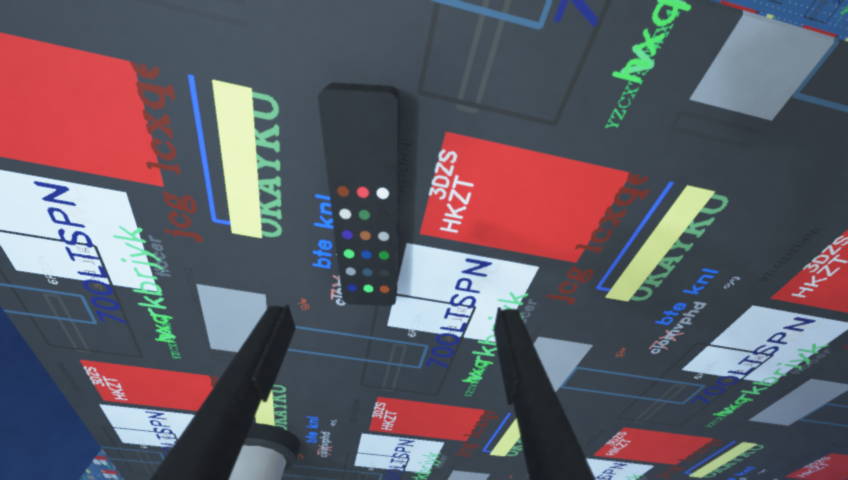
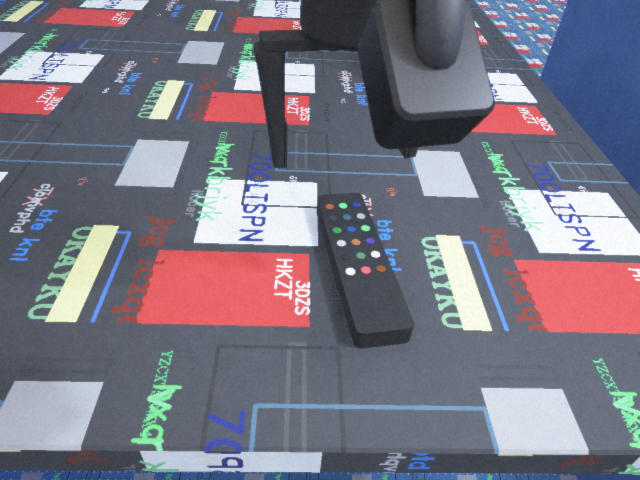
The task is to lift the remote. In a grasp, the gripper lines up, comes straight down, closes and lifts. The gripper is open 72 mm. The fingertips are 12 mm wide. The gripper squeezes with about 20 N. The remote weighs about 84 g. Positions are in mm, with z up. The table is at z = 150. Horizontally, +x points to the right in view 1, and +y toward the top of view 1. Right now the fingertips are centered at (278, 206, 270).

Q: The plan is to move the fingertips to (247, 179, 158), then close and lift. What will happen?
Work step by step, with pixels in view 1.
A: Open fingertips: (308, 216) and (416, 217)
Their height above the table: 8 mm
Way in: clear.
The fingers overlap it by 9 mm from their tips.
Width at the pads: 41 mm
Once gripped, the pads press on it head-on.
Weight: about 84 g
Center of mass: (366, 213), 2 mm horizontally from the middle of where it's gripped
The pads can hold that.
Answer: It's held firmly, and lifts cleanly.

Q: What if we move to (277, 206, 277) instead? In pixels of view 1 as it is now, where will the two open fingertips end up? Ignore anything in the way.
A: (281, 333) and (494, 335)

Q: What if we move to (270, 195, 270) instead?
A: (277, 336) and (469, 338)

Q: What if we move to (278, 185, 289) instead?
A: (288, 400) and (496, 402)

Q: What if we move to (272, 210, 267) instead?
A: (275, 302) and (476, 304)
